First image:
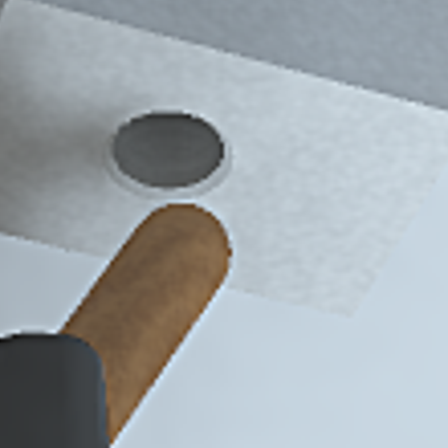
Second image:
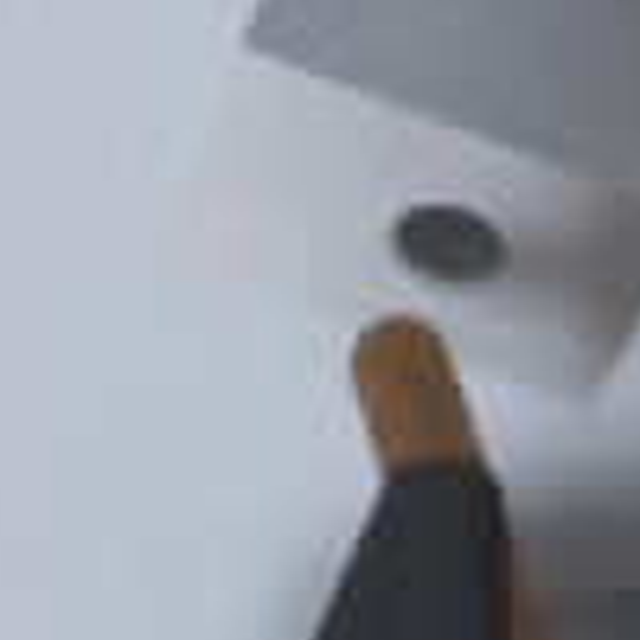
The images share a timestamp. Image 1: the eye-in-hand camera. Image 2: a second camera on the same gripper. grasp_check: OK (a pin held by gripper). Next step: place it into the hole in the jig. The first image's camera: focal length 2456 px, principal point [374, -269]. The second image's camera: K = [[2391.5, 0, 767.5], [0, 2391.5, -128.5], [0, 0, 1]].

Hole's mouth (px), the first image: [168, 157]
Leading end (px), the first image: [204, 221]
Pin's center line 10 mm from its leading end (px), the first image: [116, 344]
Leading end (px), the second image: [387, 328]
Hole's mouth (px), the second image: [446, 249]
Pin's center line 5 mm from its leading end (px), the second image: [408, 392]
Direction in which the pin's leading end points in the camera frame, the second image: [-0.36, -0.59, 0.73]
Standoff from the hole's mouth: 5.9 mm
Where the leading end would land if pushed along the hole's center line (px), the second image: [410, 256]
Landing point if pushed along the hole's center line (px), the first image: [205, 145]

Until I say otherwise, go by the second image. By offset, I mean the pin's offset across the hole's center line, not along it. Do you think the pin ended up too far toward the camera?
No

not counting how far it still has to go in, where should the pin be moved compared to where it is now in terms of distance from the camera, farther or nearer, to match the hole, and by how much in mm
nearer, 1.5 mm

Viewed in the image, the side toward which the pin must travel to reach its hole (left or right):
Right

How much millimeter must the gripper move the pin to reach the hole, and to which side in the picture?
1.9 mm to the right

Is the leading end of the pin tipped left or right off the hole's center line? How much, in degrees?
Left, 27°
